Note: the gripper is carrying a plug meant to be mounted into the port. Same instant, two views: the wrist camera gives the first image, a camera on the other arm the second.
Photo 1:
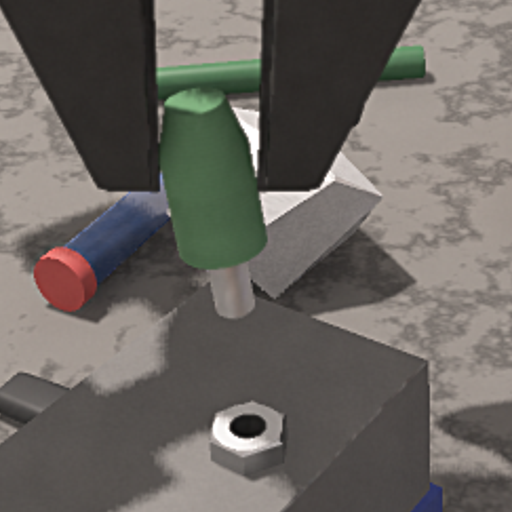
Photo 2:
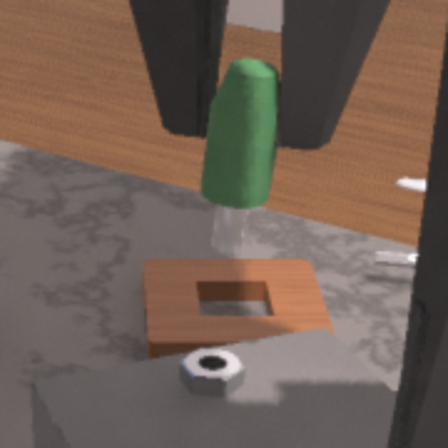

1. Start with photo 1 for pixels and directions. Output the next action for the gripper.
Swing the plug's tail end 5 degrees to the right, pivoting on its lower end. Move the plug 2.1 mm away from the viewer. Then push it straight in.

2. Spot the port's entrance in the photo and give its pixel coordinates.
(247, 426)

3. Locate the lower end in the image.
(236, 311)

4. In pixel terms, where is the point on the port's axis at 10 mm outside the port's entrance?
(242, 373)

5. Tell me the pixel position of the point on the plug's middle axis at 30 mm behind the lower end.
(197, 119)

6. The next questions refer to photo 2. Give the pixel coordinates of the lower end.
(225, 249)

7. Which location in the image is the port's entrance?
(212, 363)

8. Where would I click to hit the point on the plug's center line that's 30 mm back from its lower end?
(251, 84)

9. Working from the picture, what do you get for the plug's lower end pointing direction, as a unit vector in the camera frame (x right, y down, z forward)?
[-0.08, 0.76, 0.65]

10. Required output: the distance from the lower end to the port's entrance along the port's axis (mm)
22.5 mm

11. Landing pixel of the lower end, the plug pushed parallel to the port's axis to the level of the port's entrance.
(217, 358)

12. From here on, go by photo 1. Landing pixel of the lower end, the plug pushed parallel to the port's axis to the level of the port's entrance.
(248, 436)

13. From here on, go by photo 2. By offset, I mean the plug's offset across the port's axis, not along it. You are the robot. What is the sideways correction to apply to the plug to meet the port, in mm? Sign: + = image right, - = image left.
-0.9 mm

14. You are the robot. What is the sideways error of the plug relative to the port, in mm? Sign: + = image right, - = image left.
+0.9 mm
